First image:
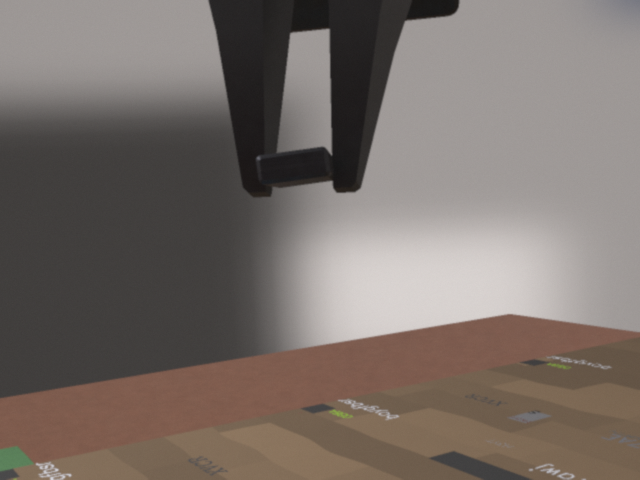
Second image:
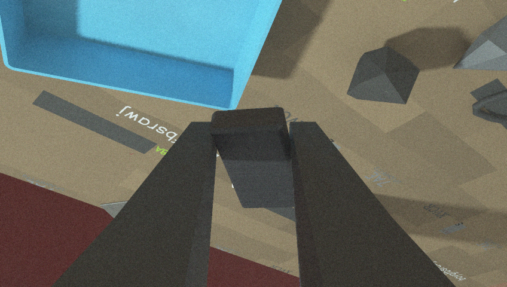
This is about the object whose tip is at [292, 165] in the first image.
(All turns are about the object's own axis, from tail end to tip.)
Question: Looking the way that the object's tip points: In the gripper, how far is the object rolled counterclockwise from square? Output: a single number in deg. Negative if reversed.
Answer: -5
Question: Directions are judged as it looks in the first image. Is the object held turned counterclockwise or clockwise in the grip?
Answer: counterclockwise
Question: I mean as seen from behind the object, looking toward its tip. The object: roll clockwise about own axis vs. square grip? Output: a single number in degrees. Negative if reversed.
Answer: 5
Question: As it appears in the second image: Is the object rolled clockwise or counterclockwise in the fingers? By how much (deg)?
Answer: clockwise, 5 deg
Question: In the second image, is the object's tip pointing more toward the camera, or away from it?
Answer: away
